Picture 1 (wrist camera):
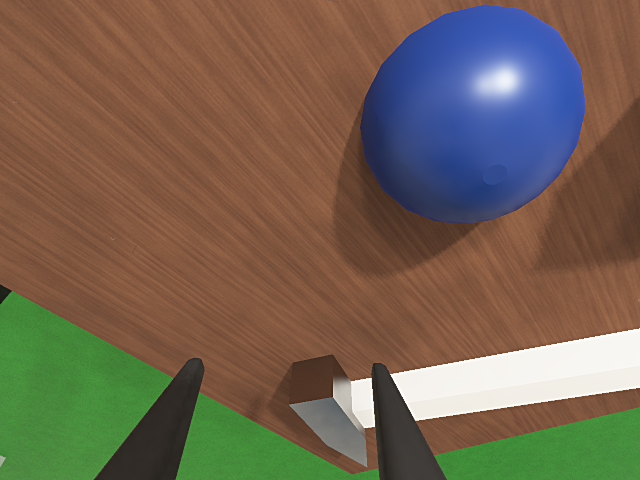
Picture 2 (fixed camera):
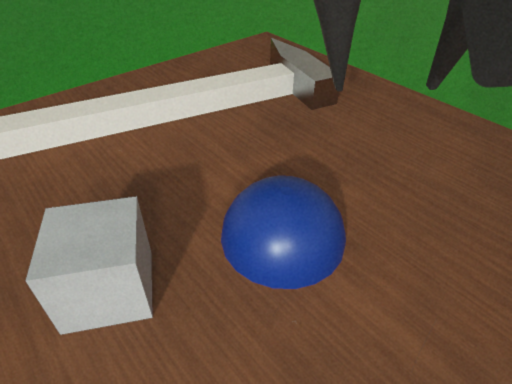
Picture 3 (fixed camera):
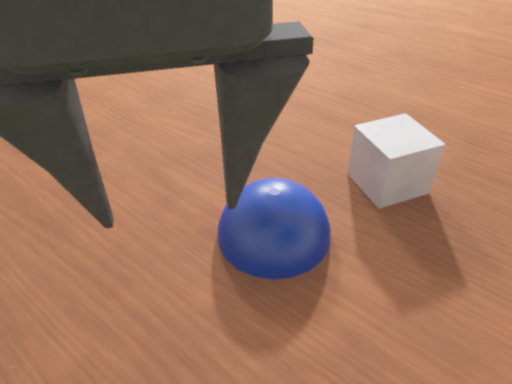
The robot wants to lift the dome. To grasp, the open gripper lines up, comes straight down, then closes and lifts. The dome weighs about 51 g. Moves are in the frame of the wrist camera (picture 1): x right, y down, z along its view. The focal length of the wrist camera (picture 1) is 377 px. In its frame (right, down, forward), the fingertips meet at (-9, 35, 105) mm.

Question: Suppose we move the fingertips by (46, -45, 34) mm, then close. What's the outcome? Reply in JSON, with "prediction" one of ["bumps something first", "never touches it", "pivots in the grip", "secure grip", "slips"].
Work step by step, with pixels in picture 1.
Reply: Open fingertips: (355, 210) and (484, 213)
Their height above the table: 12 mm
Way in: a finger hits the dome at (492, 217).
Answer: {"prediction": "bumps something first"}

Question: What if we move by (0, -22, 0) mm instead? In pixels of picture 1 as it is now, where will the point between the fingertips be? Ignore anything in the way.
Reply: (287, 288)

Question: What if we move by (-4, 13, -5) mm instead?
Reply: (271, 422)

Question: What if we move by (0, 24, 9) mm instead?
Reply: (289, 435)
